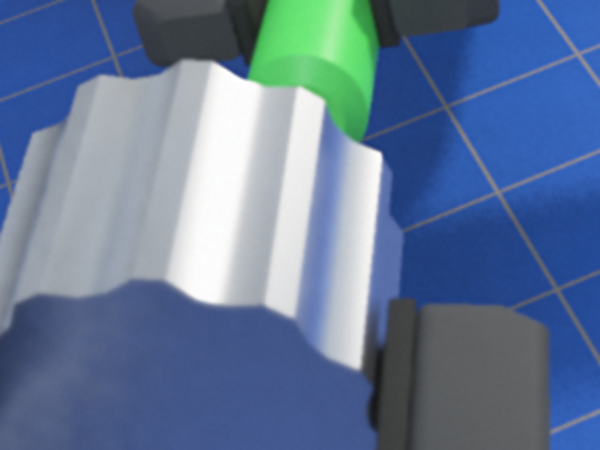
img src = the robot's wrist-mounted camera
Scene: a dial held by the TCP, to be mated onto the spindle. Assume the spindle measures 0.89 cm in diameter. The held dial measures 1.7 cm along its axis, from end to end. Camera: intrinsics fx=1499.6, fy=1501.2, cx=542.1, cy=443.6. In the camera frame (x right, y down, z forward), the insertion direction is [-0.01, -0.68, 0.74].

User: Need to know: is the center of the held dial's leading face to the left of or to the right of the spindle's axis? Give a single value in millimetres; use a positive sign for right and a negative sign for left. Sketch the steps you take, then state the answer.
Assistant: Leading end at (216, 212), spindle at (303, 122)
Gap along the axis ≈ 12.9 mm
Pushed straight on, it lands at (244, 108)
Its miss has a component of 60.5 px left
Scale that way ≈ 14.57 px/mm
Offset = 60.5 / 14.57 = 4.2 mm
Answer: -4.2
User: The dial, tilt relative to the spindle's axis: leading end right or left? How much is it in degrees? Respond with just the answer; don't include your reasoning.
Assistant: left, 2°
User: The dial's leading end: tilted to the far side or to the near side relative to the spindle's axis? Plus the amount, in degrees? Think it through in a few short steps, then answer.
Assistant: If it were straight, the dial would be seen about 35° from end-on
It's seen about 45° from end-on
Its tail end leans 45 - 35 = 10° to the far side, so its leading end points to the near side
Answer: near side, 10°
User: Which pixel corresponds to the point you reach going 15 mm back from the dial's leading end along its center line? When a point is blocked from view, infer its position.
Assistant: (182, 393)
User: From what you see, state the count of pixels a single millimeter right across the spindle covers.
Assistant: 14.5
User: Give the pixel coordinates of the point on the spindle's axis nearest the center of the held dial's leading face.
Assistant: (281, 226)
